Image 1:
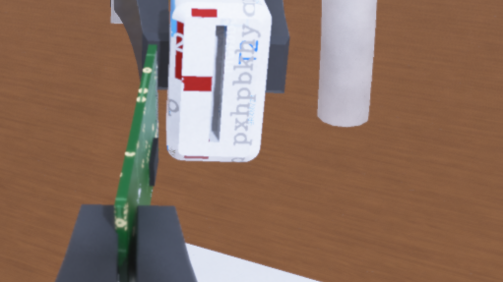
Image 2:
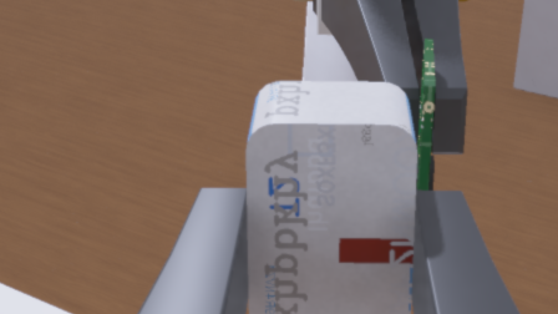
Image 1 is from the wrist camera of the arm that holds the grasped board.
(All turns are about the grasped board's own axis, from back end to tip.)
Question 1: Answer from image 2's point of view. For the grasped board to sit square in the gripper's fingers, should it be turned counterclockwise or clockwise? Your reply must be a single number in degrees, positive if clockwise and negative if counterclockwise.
-3

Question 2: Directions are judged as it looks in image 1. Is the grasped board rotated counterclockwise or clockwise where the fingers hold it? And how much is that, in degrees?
counterclockwise, 3 degrees

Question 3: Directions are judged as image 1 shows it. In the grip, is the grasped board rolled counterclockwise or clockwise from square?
counterclockwise

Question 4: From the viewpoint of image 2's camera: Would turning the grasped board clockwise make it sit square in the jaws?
no
